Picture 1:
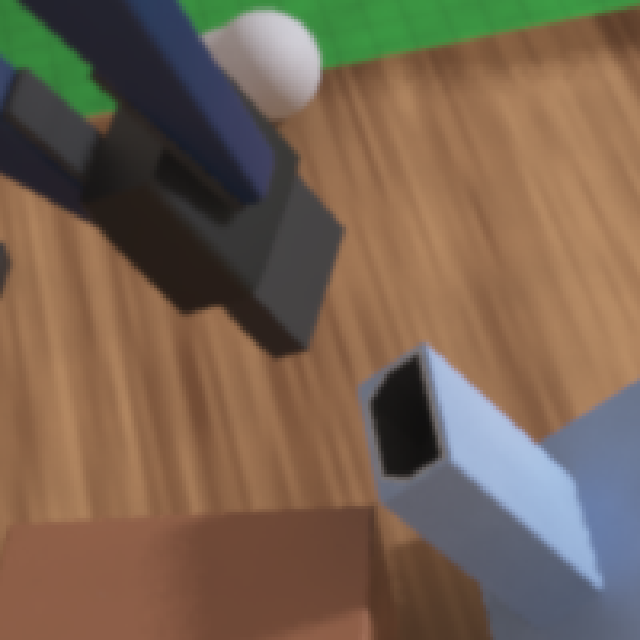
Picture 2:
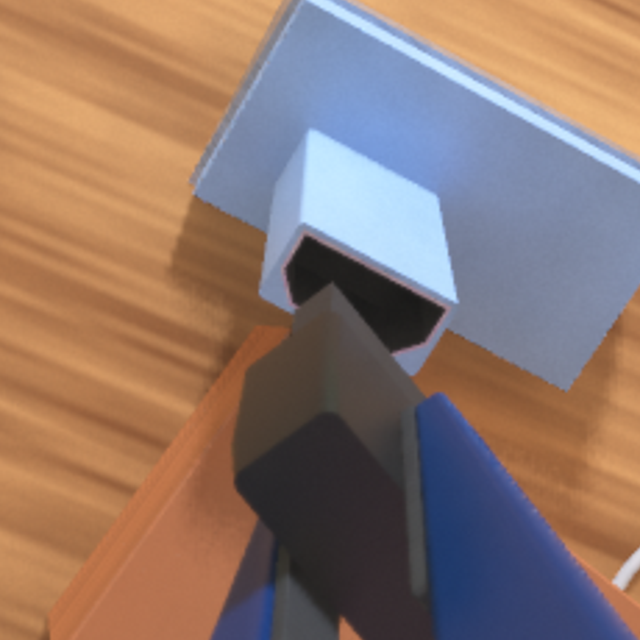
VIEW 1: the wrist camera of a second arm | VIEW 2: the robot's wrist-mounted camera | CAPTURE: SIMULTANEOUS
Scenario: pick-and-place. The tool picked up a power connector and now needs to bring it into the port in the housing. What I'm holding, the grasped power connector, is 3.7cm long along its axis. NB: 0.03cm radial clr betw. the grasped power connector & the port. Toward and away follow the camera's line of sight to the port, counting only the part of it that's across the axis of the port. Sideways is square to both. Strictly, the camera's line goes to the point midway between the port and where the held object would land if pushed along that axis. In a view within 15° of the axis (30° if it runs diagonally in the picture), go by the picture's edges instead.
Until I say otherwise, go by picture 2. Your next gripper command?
Swing the power connector's back end 5° further from the camera, pivoting on its leading end. Twist it 22° anticlockwise, as seen from its back end. Shift the power connector 4.0 mm further from the camera. Then slide it straight in.
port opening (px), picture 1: [403, 421]
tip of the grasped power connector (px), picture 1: [300, 297]
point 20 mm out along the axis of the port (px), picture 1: [321, 351]
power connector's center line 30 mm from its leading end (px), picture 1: [172, 159]
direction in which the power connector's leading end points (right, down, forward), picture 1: [0.47, 0.54, 0.70]
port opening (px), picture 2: [358, 300]
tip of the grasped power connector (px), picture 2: [358, 375]
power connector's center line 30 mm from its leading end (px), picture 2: [360, 503]
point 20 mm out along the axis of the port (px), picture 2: [360, 368]
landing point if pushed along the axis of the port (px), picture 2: [356, 275]
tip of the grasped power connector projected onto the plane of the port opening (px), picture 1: [417, 400]

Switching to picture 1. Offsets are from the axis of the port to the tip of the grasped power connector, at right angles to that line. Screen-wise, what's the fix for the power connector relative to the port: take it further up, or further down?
Take it further down on the screen.
